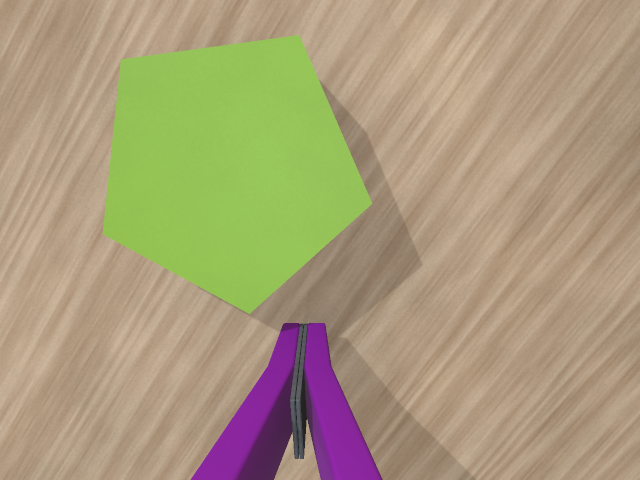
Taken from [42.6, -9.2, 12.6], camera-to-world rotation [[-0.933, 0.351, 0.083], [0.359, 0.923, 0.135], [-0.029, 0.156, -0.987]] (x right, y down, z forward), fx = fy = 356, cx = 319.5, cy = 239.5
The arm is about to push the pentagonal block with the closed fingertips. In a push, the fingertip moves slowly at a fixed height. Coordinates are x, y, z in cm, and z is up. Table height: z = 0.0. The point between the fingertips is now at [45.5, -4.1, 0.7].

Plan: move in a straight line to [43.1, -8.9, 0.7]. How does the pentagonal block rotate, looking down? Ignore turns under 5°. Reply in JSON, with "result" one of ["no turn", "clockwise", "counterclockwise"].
{"result": "counterclockwise"}

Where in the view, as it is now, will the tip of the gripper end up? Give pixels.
[320, 198]

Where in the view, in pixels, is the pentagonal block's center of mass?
[238, 175]
